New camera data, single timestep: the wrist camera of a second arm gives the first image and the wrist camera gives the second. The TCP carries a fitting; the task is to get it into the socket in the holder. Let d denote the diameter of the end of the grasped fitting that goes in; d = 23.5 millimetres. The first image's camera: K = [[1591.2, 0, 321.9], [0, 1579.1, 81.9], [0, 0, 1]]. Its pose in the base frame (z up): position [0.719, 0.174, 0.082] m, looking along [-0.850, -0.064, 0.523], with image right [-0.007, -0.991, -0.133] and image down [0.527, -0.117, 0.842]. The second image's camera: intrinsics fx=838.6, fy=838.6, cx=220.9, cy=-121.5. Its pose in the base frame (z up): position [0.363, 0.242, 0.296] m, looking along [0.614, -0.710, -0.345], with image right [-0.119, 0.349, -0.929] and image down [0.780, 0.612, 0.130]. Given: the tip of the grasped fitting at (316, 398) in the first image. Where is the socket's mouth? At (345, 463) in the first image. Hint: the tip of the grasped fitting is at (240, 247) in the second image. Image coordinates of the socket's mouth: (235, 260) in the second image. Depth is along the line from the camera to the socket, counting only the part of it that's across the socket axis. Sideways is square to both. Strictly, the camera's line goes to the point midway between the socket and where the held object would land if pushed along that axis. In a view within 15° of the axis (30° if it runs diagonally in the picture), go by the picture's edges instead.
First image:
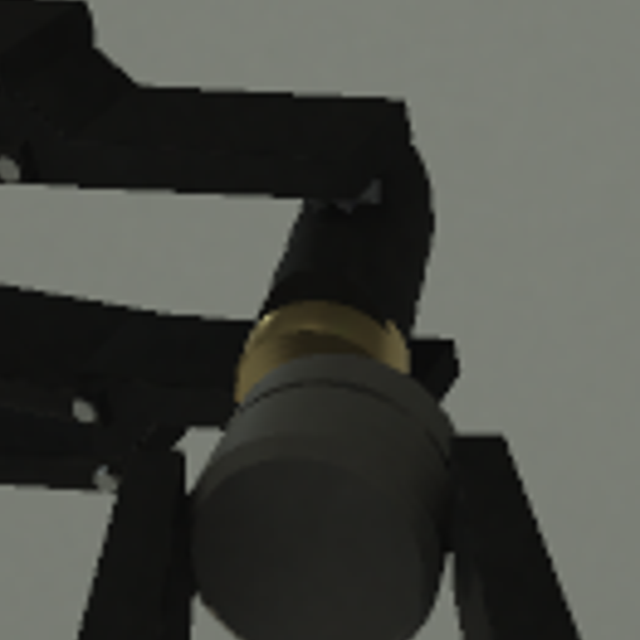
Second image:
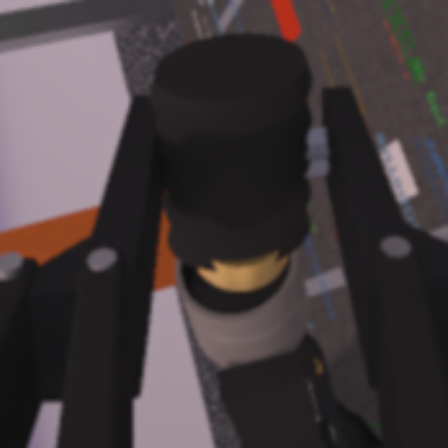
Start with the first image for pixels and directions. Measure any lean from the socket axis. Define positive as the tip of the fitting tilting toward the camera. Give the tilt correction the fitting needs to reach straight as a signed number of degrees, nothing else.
7

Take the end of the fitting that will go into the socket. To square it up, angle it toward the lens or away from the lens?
Toward the lens

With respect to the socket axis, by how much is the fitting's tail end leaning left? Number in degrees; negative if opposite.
5

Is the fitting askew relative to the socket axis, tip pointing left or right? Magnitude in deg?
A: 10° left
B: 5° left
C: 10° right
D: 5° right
D
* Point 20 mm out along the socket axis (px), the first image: (372, 395)
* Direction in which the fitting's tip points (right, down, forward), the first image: [-0.17, 0.40, -0.90]
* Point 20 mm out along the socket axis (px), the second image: (219, 208)
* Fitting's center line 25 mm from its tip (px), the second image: (236, 177)
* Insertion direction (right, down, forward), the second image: [0.20, 0.85, 0.50]
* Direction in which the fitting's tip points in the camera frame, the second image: [0.05, 0.86, 0.51]
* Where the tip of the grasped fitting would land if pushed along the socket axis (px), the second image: (250, 280)
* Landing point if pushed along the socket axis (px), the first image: (295, 442)
